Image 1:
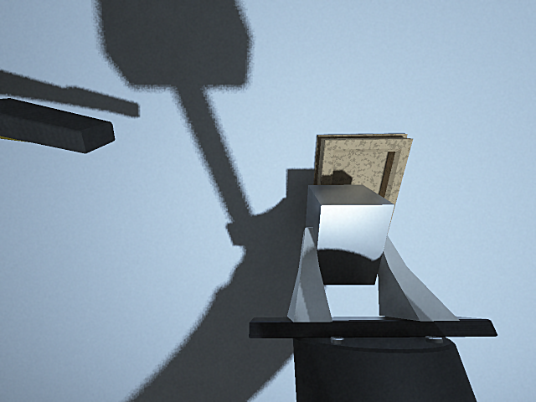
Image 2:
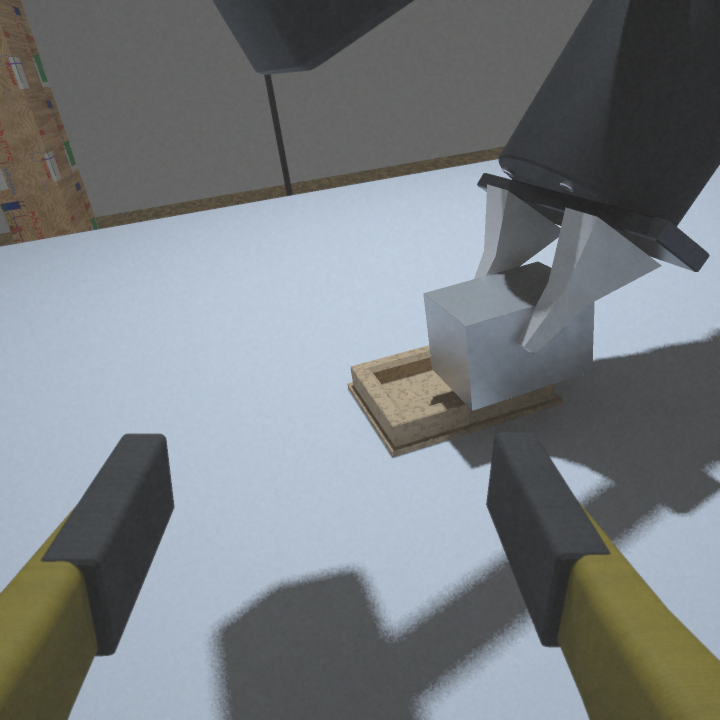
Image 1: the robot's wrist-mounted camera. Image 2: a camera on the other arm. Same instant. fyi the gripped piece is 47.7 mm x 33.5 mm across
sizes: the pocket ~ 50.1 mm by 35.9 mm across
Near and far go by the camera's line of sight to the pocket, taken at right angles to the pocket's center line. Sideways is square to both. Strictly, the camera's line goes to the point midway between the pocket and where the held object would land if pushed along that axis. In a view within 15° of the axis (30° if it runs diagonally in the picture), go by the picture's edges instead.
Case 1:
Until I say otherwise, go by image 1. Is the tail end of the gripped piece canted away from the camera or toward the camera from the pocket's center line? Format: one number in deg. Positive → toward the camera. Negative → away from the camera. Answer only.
2
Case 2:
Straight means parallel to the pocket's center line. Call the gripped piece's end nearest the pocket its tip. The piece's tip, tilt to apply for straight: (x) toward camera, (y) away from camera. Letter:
x
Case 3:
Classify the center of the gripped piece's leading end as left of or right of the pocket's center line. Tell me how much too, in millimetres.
left, 24.6 mm
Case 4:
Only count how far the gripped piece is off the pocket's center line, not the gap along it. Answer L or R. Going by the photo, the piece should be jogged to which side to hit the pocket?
R
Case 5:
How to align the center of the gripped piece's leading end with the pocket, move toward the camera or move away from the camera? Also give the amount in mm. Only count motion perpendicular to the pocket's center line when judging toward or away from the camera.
toward, 1.1 mm
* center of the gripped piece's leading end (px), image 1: [331, 219]
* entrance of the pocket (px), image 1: [359, 192]
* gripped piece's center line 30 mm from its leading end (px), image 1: [348, 246]
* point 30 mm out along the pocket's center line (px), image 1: [386, 213]
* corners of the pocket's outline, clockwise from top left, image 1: [336, 152], [397, 152], [379, 226], [327, 226]
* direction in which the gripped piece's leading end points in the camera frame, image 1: [0.01, -0.36, 0.93]
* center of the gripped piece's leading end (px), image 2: [508, 370]
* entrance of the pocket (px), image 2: [446, 371]
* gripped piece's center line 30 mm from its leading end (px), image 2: [505, 296]
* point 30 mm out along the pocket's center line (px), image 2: [441, 301]
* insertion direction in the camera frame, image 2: [0.13, 0.88, 0.46]
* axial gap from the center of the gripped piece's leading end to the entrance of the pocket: 3.4 mm
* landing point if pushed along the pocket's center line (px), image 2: [508, 378]
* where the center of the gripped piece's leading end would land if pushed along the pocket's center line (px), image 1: [329, 217]
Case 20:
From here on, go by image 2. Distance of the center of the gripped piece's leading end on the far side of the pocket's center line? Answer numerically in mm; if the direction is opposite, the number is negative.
-7.4
